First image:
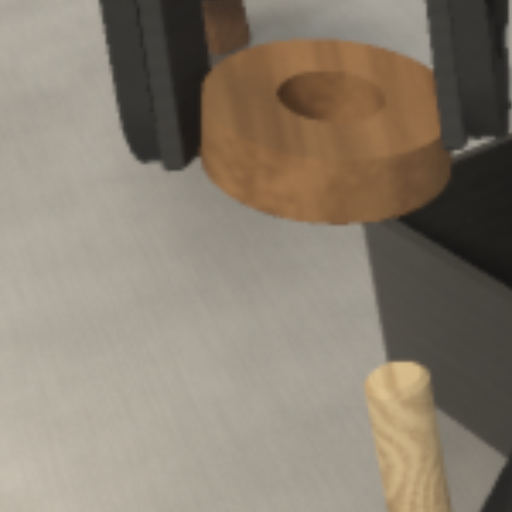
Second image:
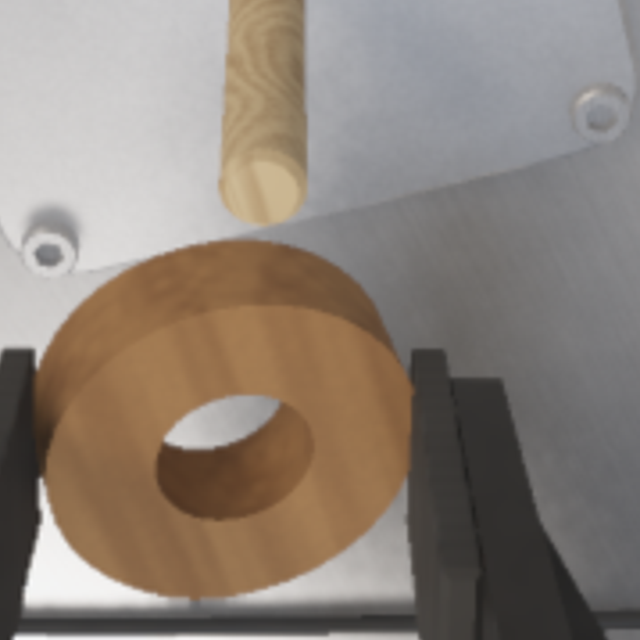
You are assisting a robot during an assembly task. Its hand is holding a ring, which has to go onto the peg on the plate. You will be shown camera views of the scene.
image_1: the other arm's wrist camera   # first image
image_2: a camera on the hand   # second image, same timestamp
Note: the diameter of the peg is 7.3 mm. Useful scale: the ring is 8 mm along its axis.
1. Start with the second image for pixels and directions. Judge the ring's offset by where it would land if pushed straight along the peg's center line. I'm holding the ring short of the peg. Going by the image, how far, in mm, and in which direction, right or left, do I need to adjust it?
3.3 mm, right
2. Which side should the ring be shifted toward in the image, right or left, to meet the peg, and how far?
Right, 3.3 mm
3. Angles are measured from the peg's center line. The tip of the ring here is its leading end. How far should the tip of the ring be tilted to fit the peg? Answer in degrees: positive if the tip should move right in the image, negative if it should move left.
+14°
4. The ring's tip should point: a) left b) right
b
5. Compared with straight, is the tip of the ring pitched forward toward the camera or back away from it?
The tip is pitched forward toward the camera.
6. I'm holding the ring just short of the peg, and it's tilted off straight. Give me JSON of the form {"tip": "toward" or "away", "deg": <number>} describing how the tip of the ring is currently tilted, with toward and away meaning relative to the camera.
{"tip": "toward", "deg": 3}
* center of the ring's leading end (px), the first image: (327, 159)
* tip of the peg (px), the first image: (395, 375)
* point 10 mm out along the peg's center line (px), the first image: (382, 297)
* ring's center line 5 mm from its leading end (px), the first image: (330, 118)
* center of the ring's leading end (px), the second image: (212, 387)
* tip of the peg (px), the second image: (262, 192)
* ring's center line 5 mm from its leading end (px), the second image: (227, 434)
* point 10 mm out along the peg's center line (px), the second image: (261, 260)
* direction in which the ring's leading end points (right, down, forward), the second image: [-0.23, -0.56, 0.80]
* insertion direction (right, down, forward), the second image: [0.00, -0.52, 0.85]
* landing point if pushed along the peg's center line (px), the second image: (222, 188)
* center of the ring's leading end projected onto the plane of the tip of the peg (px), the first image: (367, 375)
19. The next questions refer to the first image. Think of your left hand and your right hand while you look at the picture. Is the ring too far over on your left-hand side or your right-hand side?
It's too far over on the left-hand side.
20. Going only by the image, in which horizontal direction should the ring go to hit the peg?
Rightward
